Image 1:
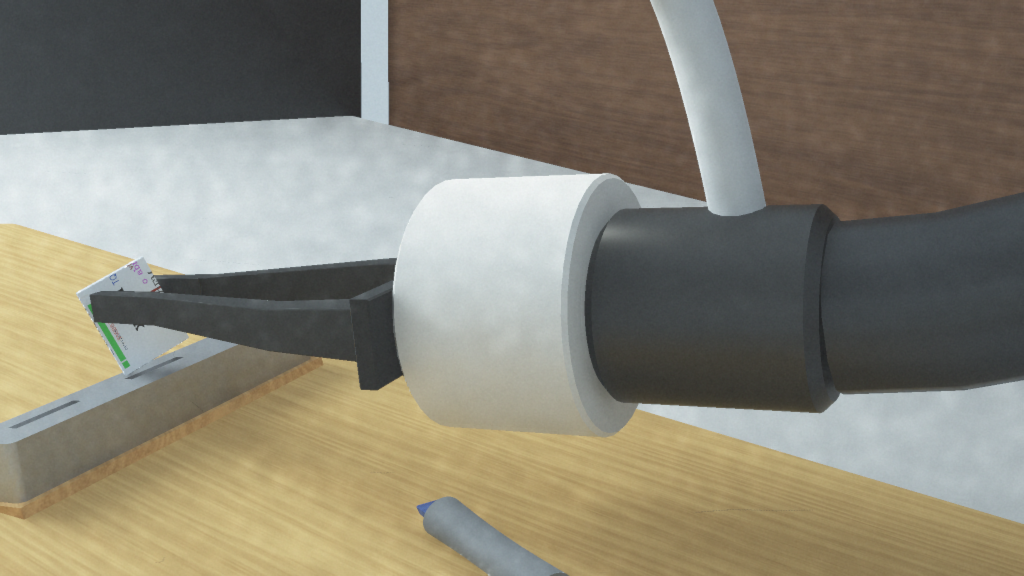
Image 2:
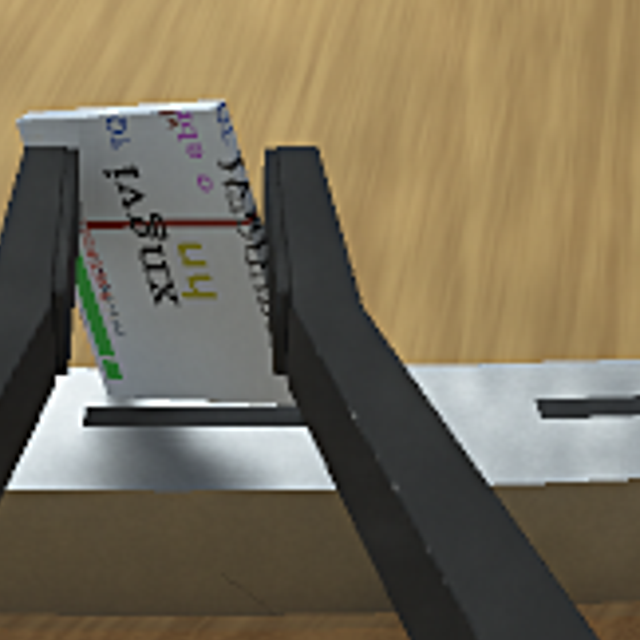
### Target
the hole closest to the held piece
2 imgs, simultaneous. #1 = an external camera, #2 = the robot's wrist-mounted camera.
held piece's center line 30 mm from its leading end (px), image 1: (112, 279)
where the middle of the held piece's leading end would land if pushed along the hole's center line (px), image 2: (206, 428)
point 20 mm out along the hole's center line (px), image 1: (145, 310)

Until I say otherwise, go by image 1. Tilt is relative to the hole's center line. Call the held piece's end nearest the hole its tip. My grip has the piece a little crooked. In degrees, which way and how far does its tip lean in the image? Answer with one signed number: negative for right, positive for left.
-19.2°

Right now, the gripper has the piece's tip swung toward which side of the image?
Right

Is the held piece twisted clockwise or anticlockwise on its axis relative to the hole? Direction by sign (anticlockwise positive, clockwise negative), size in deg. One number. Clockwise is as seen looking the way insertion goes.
-31.5

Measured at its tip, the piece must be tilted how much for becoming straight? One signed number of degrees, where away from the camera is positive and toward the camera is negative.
-4.2°

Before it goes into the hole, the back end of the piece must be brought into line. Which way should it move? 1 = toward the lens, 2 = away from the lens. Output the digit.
2
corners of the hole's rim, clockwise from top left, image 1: (124, 378), (176, 356), (183, 357), (132, 379)

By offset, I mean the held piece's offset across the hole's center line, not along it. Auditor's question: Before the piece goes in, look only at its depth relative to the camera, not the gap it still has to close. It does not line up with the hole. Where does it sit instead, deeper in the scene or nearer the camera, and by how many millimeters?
Nearer the camera, 1.4 mm
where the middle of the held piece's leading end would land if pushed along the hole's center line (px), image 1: (159, 367)
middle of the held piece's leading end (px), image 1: (157, 356)
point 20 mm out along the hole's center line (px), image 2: (208, 257)

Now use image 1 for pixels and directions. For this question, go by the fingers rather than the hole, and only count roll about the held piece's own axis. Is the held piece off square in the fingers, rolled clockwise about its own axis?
yes
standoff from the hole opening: 4.1 mm
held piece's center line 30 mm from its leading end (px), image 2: (122, 129)
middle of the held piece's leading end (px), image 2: (207, 397)
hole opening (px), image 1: (154, 367)
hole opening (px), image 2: (206, 416)
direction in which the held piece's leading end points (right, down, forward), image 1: [0.37, 0.85, 0.36]
